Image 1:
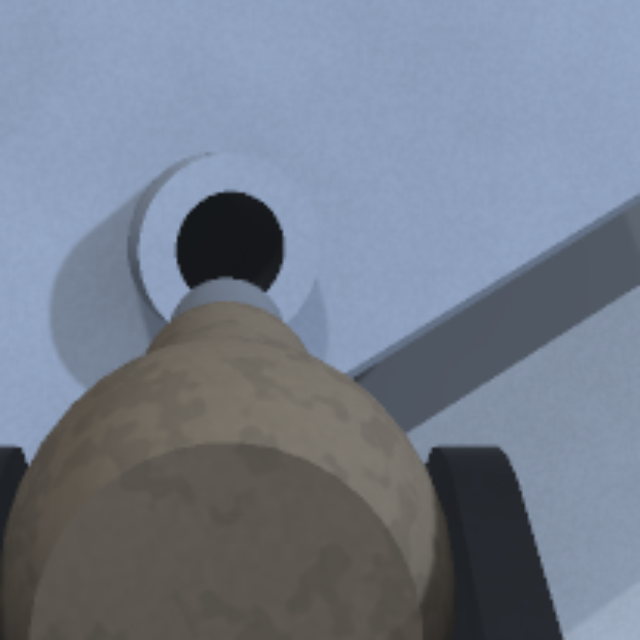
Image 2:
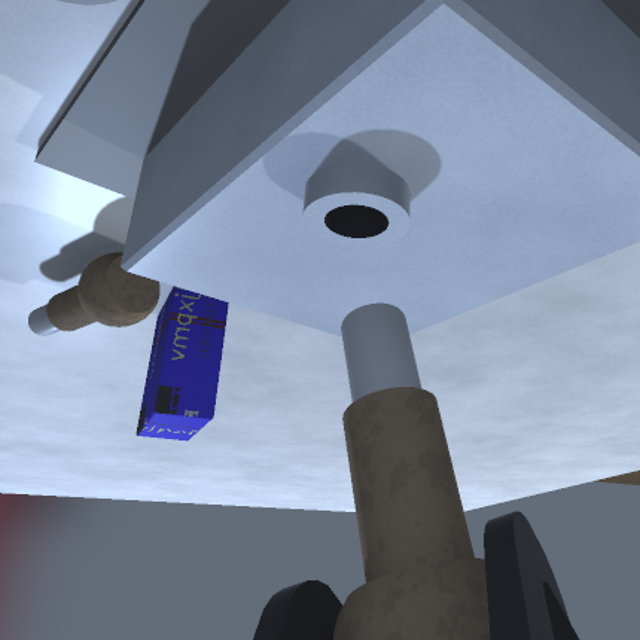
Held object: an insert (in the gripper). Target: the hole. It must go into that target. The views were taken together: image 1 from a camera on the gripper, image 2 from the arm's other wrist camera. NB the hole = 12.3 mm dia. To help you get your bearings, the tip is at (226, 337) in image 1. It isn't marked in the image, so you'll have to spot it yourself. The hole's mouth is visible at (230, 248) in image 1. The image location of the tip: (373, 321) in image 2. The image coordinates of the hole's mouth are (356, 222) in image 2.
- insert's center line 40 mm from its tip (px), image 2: (421, 572)
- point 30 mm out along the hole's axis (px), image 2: (350, 372)
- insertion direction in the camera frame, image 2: [-0.01, -0.90, 0.44]
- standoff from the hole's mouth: 24 mm
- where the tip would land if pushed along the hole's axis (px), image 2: (376, 199)
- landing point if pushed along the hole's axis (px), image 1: (171, 305)
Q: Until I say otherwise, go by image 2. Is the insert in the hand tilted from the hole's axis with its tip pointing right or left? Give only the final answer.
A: left
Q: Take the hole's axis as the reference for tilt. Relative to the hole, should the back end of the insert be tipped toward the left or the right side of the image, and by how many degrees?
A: Toward the left side, 10.0 degrees
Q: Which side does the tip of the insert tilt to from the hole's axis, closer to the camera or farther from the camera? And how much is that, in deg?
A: farther, 12.6°
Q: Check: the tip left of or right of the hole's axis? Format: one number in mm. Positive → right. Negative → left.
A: 4
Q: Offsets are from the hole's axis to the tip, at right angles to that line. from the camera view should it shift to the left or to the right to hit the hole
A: to the left
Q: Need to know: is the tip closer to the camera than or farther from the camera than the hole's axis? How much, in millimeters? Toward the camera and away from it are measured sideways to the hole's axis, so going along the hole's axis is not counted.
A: closer, 8 mm
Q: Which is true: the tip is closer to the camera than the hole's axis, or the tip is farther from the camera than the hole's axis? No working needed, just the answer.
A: closer
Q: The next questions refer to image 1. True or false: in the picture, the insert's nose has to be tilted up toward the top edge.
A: False
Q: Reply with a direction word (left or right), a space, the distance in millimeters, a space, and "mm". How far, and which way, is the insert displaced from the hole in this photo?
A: left 7 mm
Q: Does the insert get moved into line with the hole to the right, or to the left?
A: right
